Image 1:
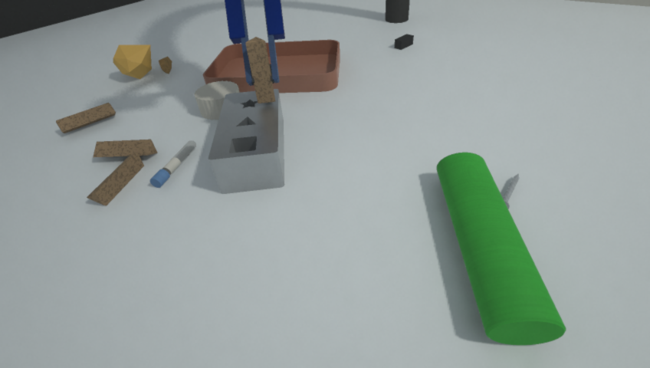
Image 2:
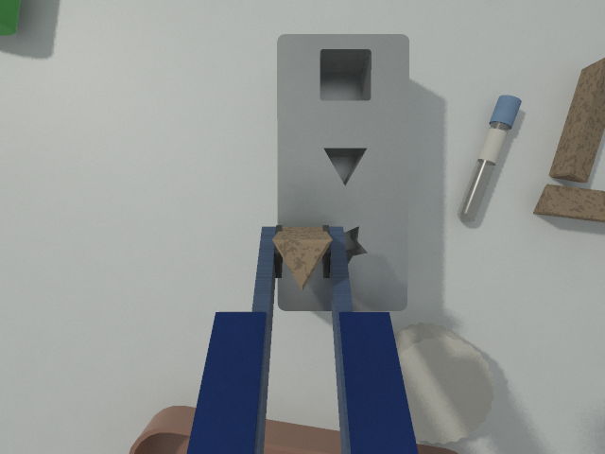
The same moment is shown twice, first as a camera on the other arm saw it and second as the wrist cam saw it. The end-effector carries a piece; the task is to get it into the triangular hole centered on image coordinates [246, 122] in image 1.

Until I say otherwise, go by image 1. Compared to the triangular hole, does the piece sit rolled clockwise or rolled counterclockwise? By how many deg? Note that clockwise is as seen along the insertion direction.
0.0°
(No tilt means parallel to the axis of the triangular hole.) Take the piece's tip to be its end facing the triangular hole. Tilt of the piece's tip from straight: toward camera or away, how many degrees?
Toward, 2.0°
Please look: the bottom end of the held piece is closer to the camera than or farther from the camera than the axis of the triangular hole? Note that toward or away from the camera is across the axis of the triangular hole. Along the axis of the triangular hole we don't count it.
farther
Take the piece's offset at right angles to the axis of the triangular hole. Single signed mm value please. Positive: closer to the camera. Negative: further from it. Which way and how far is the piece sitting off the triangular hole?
-32.0
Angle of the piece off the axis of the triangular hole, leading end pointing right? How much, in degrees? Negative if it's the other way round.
-0.4
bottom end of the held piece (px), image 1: [267, 100]
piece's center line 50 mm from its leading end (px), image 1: [258, 52]
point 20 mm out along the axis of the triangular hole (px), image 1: [242, 103]
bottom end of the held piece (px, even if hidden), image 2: [302, 238]
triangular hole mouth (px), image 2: [345, 160]
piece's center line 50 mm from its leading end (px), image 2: [302, 252]
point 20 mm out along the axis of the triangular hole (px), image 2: [350, 154]
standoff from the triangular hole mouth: 2.8 mm
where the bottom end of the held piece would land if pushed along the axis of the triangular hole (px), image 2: [302, 238]
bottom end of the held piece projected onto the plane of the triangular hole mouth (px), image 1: [267, 103]
